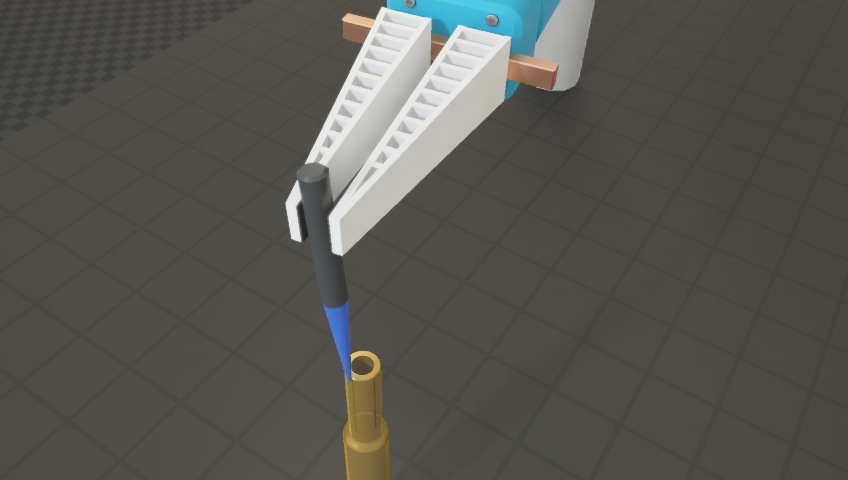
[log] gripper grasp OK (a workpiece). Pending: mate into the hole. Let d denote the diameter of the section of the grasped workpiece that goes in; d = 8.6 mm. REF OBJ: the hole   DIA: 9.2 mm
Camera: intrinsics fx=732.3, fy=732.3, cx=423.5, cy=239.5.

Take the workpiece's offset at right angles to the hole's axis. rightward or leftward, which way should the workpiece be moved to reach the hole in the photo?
rightward

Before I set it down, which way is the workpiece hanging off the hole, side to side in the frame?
Left

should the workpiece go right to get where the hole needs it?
yes

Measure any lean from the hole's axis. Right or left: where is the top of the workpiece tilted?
left

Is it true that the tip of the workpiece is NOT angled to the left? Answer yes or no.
yes

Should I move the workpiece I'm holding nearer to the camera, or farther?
I should move it farther.

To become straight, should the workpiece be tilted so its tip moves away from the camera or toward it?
It should be tilted so its tip moves away from the camera.

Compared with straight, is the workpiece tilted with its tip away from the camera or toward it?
It's tilted with its tip toward the camera.
